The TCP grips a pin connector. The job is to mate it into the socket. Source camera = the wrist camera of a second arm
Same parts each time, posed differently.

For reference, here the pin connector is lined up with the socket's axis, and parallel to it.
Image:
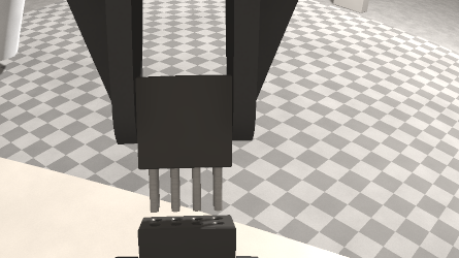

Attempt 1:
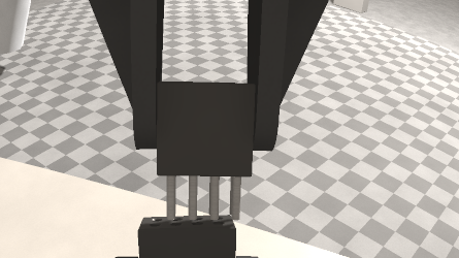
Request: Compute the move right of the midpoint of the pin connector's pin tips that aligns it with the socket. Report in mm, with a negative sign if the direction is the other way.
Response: -4
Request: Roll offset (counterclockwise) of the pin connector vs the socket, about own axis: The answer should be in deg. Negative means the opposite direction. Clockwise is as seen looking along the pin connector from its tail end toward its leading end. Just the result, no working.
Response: 0
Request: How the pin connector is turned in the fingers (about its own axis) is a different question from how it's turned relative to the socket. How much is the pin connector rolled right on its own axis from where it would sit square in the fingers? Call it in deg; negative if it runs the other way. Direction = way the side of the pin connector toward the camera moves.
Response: 0
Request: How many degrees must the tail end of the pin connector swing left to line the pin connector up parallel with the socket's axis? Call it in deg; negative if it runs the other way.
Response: 2
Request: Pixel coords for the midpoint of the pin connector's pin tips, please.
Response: x=203, y=216
